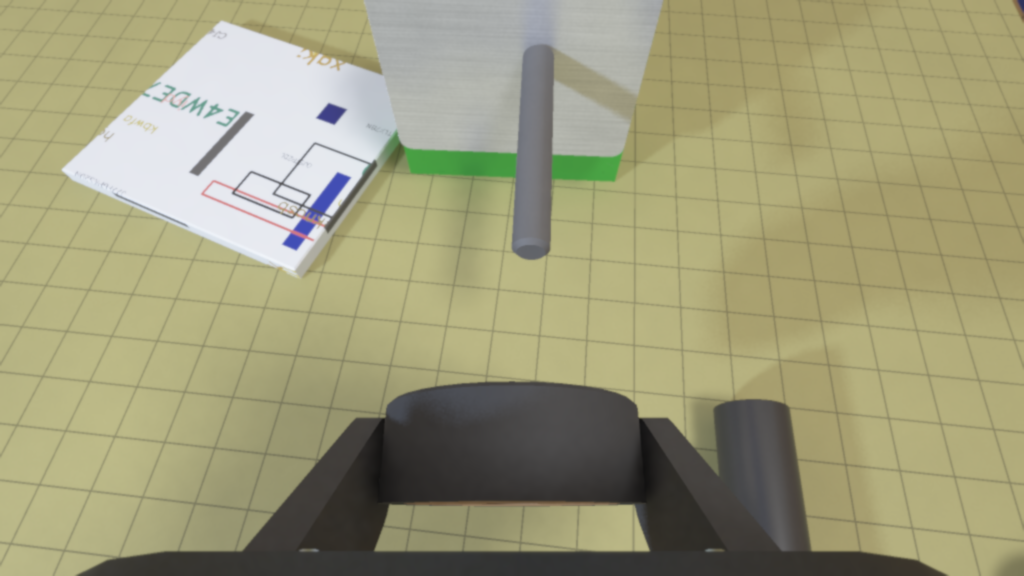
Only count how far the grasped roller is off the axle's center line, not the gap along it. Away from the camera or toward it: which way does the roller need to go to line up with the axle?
away

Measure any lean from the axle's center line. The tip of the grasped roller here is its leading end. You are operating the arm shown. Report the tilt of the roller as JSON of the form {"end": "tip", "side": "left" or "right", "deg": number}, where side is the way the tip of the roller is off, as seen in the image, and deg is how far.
{"end": "tip", "side": "left", "deg": 3}

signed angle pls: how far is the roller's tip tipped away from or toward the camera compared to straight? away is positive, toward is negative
-5°

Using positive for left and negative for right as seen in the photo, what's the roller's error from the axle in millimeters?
+2.4 mm
